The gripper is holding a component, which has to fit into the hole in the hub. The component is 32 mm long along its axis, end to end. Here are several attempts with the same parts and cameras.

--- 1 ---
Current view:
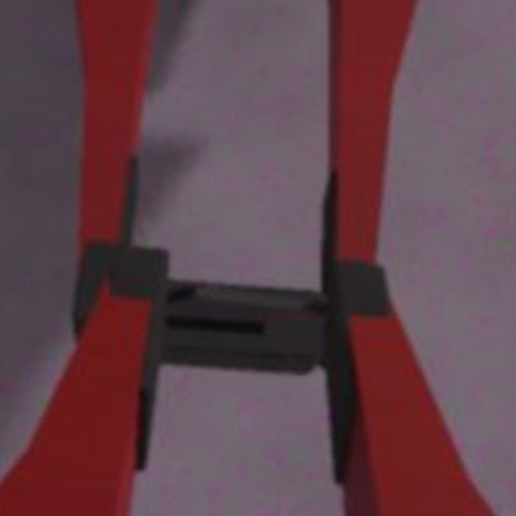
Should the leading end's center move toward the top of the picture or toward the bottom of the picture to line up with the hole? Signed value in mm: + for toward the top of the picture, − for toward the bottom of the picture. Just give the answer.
-0.2
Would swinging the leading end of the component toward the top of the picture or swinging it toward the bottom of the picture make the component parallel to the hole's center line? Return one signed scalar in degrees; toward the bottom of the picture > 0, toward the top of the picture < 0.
10.1
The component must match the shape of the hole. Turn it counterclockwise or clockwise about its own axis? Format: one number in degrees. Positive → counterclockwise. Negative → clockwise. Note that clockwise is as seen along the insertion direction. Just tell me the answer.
0.0
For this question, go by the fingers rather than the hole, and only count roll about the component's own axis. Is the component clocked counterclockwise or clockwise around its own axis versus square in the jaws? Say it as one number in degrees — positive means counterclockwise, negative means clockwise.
-1.5
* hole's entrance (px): (203, 324)
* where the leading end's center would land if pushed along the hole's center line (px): (203, 323)
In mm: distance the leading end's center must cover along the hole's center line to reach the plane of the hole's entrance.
Can't tell exactly when looking along the axis: roughly 3 to 28 mm. A side view would settle it.

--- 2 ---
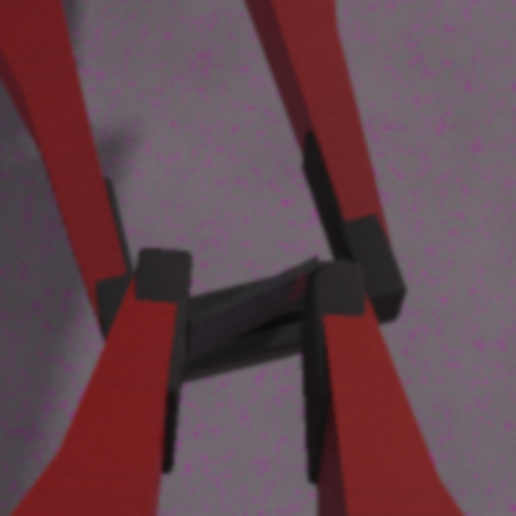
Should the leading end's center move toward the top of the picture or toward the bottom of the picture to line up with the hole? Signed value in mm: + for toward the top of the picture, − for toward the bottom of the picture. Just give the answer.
0.0
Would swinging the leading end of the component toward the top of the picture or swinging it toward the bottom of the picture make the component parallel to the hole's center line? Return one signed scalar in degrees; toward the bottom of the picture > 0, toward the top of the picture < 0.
-1.3
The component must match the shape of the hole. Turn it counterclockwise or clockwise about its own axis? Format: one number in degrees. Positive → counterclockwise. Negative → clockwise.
-11.6
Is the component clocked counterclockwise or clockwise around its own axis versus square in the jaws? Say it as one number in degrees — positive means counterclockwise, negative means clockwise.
30.5
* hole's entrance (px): (243, 329)
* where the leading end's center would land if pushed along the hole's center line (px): (242, 329)
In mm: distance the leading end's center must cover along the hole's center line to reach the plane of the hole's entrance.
Can't tell exactly when looking along the axis: roughly 0 to 20 mm. A side view would settle it.
